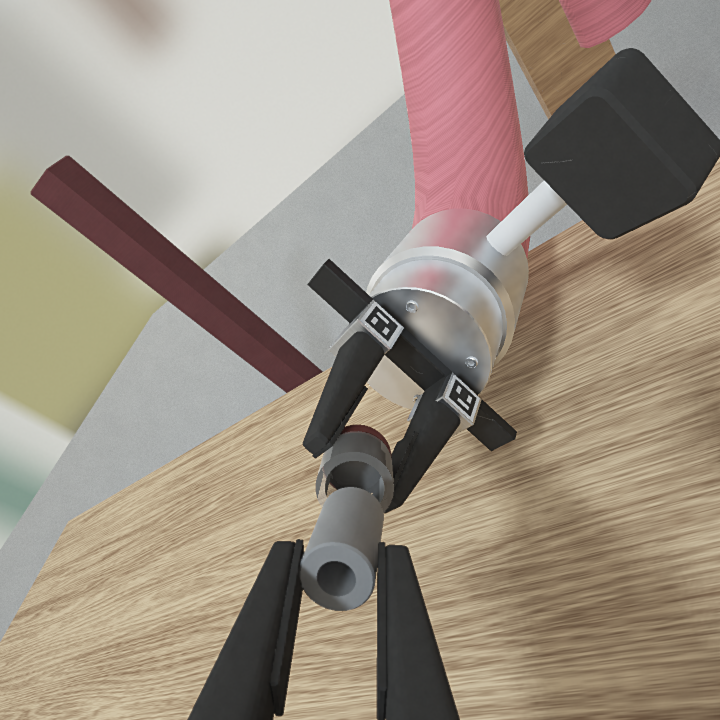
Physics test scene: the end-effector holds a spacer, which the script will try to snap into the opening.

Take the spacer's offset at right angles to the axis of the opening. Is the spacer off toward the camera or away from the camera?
away from the camera

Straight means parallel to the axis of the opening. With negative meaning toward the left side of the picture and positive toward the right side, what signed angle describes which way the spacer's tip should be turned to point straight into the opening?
-5°
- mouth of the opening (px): (354, 488)
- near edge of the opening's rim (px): (357, 460)
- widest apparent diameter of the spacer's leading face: 63 px
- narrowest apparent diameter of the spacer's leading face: 56 px
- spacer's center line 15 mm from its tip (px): (344, 549)
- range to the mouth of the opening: 14.5 cm
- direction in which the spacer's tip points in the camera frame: [0.12, -0.20, 0.97]
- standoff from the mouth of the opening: 13.8 mm
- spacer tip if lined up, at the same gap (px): (352, 513)
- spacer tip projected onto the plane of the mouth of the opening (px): (354, 491)
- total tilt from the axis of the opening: 5°
